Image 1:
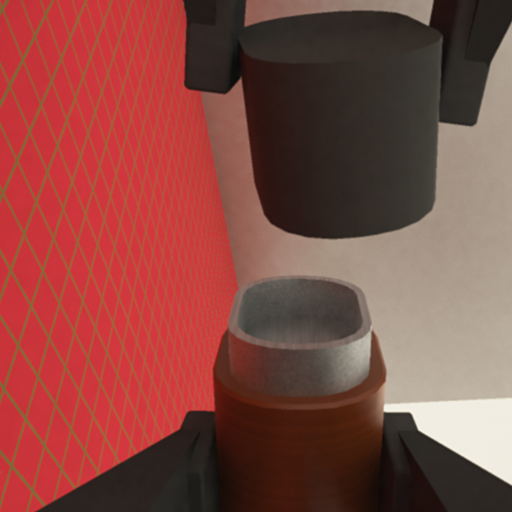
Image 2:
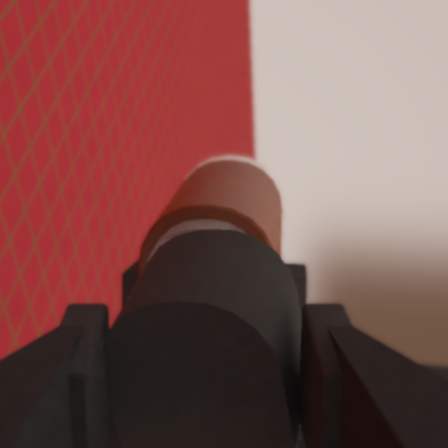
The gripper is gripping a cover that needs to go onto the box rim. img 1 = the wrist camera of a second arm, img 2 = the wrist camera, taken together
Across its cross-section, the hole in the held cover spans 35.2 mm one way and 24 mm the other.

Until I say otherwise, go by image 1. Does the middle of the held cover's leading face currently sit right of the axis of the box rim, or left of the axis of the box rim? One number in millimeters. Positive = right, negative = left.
6.3
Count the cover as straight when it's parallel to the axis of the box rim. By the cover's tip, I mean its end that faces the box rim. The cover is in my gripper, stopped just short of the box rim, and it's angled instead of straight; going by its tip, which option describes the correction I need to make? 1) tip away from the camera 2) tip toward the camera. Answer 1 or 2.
2
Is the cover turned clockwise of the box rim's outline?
No.
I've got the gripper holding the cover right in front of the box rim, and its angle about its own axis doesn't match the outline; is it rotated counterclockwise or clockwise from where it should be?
It's rotated 9° counterclockwise from where it should be.
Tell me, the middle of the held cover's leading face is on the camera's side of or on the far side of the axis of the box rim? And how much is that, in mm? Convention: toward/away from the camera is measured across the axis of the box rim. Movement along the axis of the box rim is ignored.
Far side, 5.0 mm
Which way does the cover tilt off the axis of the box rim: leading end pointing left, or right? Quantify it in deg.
Right, 5°
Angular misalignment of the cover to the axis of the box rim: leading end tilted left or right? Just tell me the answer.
Right
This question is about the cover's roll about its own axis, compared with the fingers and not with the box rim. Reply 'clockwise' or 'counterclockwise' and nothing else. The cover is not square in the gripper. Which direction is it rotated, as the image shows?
counterclockwise
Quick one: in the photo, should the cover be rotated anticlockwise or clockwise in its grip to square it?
It should be rotated clockwise in its grip.
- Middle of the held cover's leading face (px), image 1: [339, 188]
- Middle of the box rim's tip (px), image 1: [300, 307]
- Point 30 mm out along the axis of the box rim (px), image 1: [301, 125]
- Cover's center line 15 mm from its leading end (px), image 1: [335, 96]
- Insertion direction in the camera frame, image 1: [-0.01, 0.91, 0.41]
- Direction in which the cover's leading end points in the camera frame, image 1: [0.08, 0.82, 0.57]
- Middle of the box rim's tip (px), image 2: [201, 312]
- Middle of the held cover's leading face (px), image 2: [225, 327]
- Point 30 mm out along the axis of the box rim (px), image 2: [180, 376]
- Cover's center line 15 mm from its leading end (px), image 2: [209, 378]
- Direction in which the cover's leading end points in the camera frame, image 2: [0.22, -0.43, 0.88]
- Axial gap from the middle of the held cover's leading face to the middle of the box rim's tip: 19.4 mm
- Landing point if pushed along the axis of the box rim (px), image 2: [234, 291]
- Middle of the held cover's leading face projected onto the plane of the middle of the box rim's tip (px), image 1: [336, 297]
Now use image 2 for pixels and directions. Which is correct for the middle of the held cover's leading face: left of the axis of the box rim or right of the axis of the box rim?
Right
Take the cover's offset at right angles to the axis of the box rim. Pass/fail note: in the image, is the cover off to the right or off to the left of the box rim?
Off to the right
